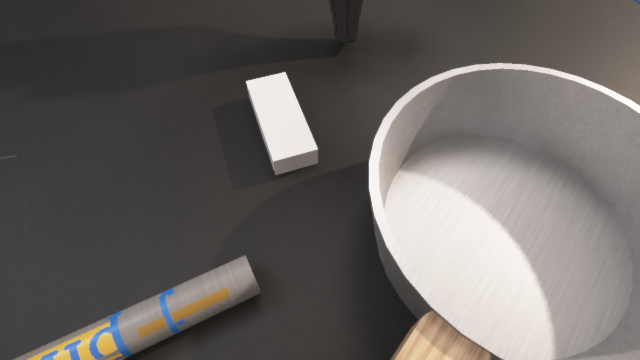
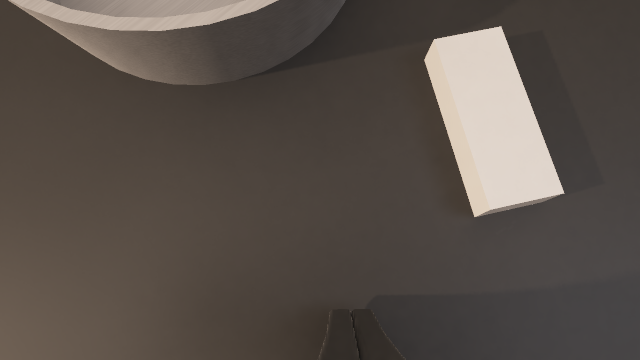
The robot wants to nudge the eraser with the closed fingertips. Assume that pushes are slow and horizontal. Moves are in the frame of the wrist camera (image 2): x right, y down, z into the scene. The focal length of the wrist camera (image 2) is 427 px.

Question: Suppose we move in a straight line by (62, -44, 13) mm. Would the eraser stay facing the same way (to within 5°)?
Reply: No
